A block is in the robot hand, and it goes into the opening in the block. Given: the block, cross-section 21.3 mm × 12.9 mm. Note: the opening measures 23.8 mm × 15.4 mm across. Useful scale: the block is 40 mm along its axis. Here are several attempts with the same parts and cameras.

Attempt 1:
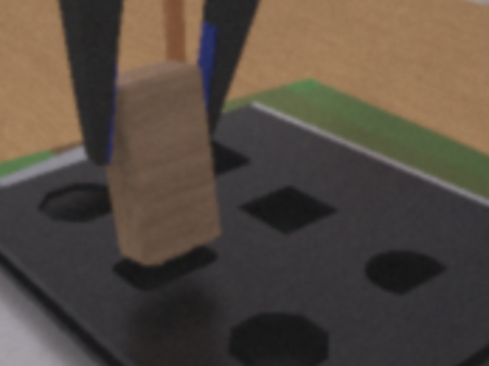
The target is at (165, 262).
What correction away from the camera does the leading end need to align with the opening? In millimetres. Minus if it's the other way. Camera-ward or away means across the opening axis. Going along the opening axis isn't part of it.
7
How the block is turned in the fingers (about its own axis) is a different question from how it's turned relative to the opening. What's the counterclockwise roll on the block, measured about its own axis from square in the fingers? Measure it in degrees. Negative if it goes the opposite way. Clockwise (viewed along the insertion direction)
0
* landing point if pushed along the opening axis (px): (173, 277)

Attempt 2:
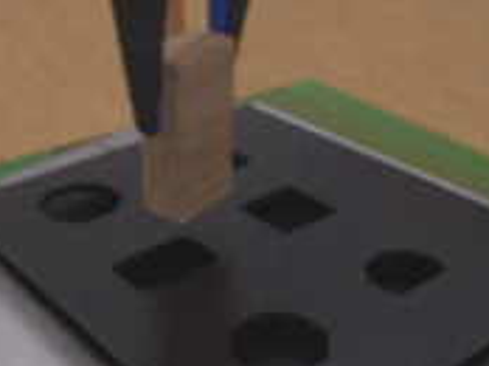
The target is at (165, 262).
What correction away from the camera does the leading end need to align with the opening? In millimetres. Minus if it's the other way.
-12
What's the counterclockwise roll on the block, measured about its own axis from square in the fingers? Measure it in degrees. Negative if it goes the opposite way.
0
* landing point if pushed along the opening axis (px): (190, 234)

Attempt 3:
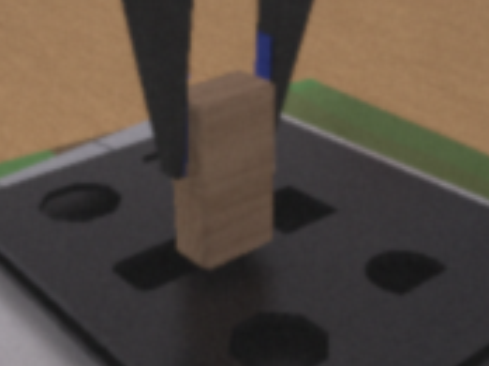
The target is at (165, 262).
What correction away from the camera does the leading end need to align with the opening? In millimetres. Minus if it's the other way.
-1
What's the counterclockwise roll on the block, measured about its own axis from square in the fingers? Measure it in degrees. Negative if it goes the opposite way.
0
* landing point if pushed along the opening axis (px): (225, 257)

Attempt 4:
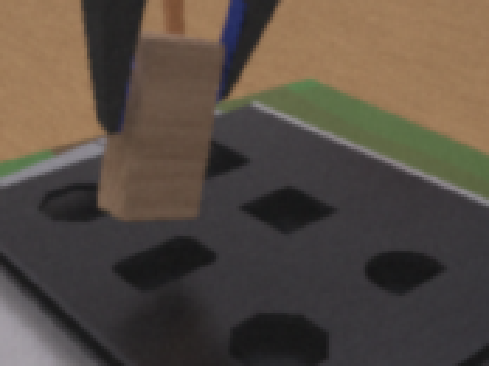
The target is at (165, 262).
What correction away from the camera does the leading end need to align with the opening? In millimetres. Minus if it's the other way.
2
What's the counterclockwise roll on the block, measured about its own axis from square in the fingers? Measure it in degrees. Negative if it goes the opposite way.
1
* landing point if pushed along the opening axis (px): (151, 267)

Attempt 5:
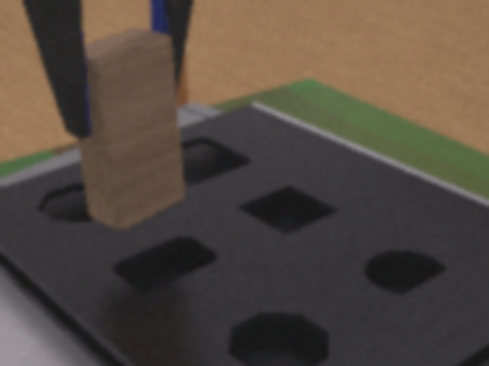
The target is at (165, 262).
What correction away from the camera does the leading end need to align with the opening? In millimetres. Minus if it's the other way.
-5
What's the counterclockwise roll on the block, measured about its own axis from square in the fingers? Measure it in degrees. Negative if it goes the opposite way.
-1
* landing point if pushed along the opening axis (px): (141, 252)

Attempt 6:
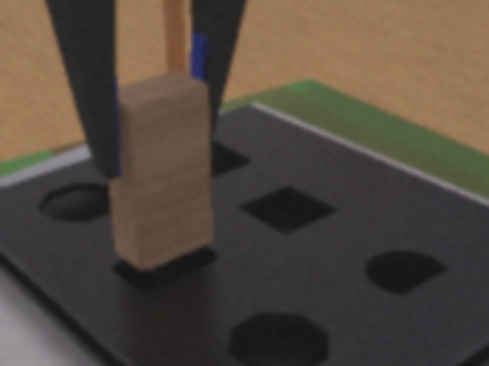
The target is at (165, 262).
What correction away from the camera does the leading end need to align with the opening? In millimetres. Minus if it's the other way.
0
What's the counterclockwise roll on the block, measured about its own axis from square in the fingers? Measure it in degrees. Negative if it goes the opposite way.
0
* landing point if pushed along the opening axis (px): (165, 262)

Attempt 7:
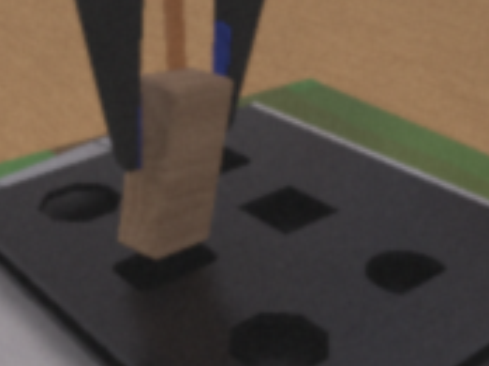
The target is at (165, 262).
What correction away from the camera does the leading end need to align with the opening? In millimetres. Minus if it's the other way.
-2
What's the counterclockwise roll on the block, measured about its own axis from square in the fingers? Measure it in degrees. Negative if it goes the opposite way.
8
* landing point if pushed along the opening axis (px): (165, 257)

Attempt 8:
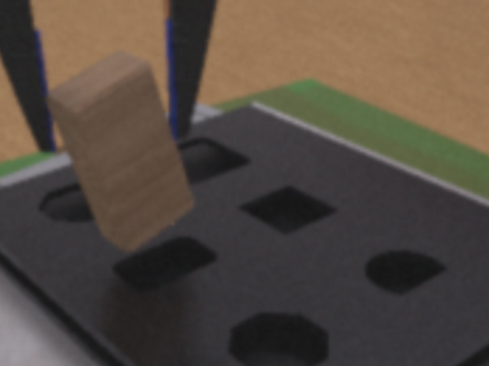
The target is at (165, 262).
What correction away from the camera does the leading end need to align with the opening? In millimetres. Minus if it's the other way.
-5
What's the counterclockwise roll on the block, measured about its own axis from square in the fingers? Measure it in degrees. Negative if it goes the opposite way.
28
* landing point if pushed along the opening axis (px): (151, 252)
